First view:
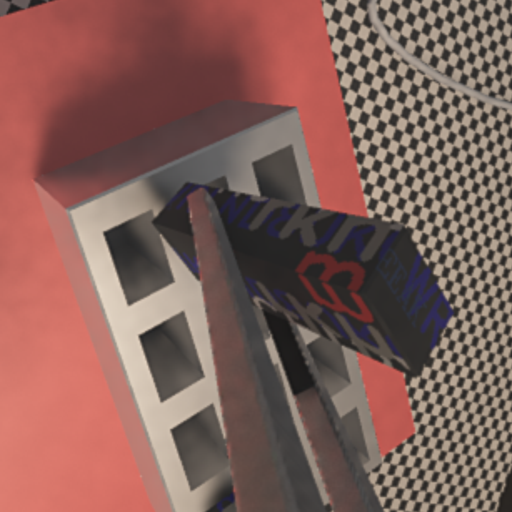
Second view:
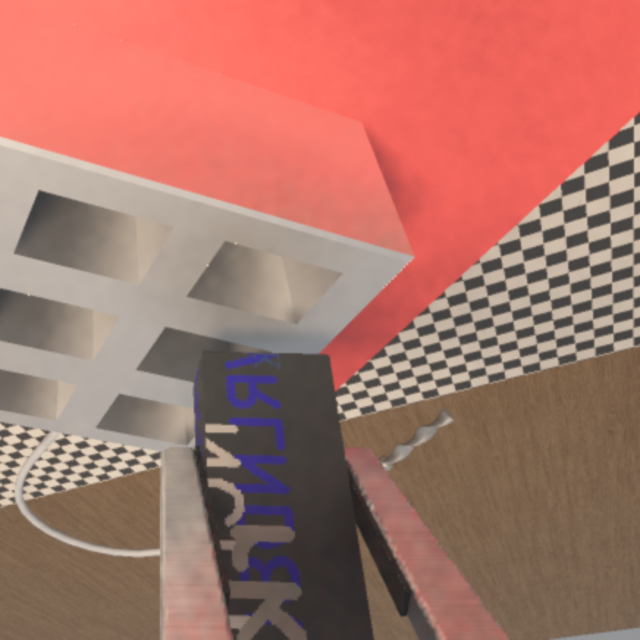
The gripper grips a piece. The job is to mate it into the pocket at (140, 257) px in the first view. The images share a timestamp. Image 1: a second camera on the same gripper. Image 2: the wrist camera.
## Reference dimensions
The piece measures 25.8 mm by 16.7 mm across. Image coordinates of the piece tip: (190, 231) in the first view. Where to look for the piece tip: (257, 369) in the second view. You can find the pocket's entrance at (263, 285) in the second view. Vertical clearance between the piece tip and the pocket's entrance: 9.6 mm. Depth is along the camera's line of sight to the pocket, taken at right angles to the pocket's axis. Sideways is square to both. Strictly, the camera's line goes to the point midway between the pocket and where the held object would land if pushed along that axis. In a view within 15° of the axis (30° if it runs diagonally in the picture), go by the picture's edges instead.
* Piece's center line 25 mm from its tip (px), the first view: (248, 249)
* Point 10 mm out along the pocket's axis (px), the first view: (153, 269)
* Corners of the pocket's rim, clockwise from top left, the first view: (102, 232), (152, 208), (175, 282), (128, 306)
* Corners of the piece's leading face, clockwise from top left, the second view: (204, 351), (325, 354), (307, 386), (196, 383)
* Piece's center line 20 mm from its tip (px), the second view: (266, 461)
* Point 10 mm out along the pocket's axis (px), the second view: (270, 323)
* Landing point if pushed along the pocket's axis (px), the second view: (251, 333)
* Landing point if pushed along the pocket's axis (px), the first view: (175, 222)

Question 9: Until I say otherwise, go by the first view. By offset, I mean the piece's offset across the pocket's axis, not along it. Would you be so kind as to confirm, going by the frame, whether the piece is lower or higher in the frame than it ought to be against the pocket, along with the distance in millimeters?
Higher, 15.6 mm

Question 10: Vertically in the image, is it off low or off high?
High

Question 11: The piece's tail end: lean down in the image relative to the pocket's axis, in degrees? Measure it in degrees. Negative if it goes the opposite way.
-8.1

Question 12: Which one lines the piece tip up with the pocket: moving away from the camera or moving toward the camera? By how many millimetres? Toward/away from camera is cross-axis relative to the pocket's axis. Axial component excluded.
3.8 mm toward

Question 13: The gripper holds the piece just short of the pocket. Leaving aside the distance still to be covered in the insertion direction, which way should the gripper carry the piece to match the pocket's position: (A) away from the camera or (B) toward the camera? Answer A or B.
B

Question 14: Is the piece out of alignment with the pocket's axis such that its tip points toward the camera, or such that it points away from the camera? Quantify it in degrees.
3.8° toward

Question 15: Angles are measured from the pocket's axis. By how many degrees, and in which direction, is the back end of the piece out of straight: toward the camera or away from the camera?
3.8°, away from the camera

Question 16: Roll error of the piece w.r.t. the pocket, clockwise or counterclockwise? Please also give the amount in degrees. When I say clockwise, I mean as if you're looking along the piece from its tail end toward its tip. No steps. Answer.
20.1° counterclockwise

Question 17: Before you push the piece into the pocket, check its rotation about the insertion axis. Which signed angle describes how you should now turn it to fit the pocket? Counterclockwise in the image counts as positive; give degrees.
-20.1°

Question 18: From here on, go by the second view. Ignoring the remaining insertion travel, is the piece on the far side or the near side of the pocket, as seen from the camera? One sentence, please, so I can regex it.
It is on the far side.
